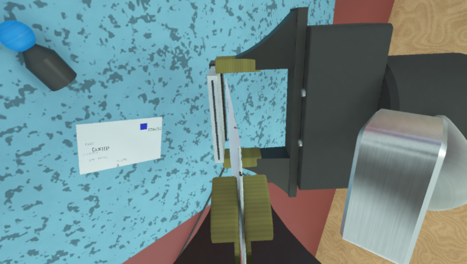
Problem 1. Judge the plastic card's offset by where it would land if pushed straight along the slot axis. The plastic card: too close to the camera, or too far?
Too close
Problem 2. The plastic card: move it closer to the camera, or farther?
Farther
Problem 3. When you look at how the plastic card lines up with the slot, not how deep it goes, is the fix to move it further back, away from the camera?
Yes
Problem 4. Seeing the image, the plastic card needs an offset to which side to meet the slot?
The left
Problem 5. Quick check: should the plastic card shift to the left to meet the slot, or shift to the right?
It should shift to the left.
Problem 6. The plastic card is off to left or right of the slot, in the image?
Right
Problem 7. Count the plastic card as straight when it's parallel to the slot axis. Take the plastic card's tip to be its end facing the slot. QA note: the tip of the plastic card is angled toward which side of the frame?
Left
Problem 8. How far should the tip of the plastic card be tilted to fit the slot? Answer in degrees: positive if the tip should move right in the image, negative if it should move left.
+4°
